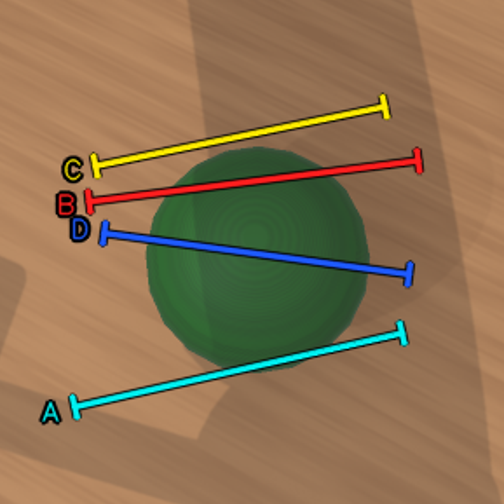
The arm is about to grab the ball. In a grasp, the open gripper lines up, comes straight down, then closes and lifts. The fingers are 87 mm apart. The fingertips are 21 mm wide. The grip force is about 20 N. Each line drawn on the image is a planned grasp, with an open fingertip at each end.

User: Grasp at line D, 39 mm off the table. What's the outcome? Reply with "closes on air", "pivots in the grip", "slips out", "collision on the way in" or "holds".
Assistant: holds
